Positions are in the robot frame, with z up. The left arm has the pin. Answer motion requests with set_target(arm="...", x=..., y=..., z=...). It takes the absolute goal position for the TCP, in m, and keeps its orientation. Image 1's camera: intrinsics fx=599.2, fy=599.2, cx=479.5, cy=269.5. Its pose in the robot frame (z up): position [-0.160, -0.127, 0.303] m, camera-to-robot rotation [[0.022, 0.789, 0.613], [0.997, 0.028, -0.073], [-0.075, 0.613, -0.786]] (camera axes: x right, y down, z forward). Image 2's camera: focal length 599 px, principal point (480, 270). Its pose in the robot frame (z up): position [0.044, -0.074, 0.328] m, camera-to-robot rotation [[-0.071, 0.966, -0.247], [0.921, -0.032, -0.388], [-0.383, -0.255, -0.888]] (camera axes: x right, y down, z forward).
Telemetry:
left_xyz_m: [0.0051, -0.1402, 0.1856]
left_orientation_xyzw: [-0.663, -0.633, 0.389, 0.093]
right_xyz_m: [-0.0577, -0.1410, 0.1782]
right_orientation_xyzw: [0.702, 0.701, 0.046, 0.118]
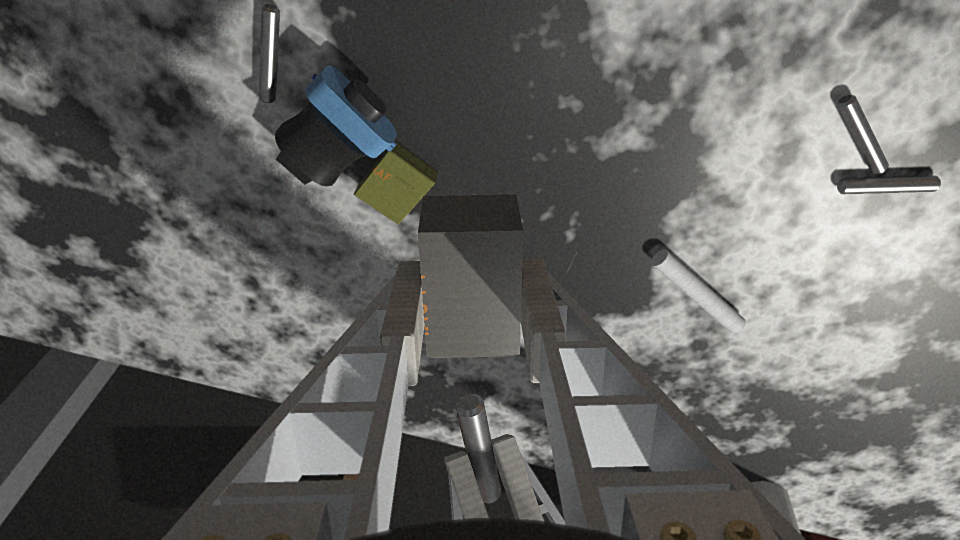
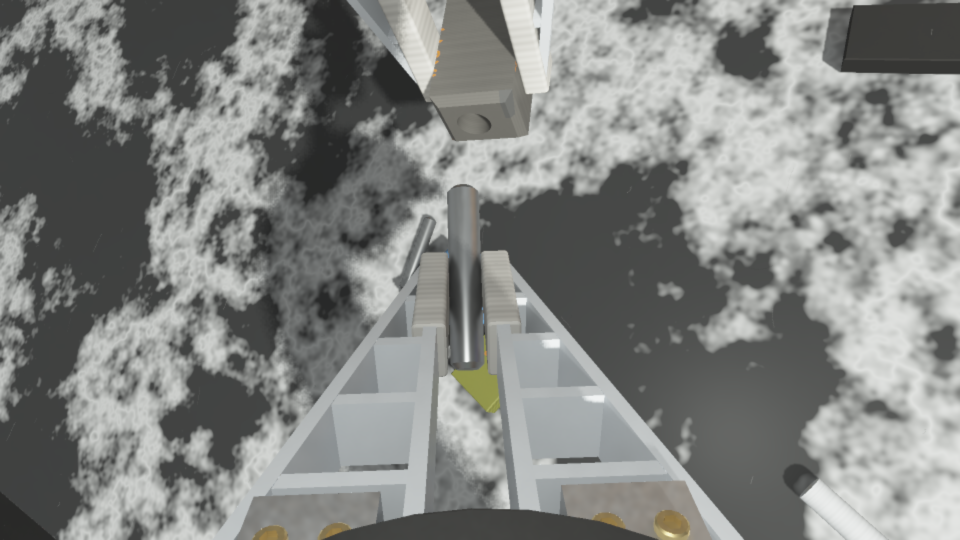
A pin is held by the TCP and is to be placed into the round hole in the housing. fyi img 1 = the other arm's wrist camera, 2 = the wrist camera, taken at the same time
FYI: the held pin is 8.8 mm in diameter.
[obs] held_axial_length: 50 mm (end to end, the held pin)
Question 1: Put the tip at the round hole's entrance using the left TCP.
set_target(arm="left", x=-0.0170, y=-0.1404, z=0.1811)
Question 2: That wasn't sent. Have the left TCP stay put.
set_target(arm="left", x=0.0051, y=-0.1402, z=0.1856)
